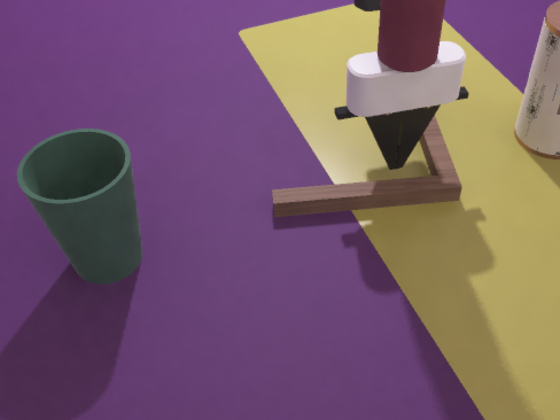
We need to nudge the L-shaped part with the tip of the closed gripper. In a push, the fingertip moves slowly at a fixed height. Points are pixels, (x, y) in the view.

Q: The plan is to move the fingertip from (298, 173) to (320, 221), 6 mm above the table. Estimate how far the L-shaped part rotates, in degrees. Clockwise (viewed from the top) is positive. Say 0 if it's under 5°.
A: -17
